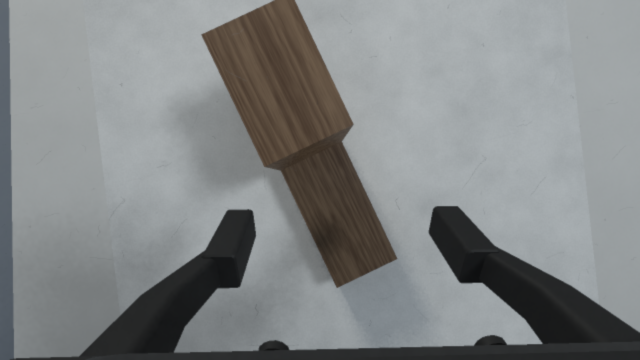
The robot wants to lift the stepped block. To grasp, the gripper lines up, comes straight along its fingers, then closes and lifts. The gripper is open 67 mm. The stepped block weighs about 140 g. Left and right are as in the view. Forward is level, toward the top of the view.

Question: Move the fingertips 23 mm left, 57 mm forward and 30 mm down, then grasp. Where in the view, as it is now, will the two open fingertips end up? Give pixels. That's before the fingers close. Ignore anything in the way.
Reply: (222, 97) and (359, 96)

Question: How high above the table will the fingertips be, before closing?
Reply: 48 mm

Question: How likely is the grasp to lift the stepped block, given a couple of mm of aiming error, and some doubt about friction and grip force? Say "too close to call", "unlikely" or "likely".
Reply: likely

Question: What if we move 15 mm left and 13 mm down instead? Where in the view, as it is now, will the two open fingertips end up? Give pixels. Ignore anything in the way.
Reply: (227, 218) and (383, 215)

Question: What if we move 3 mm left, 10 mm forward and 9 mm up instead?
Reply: (242, 198) and (433, 195)
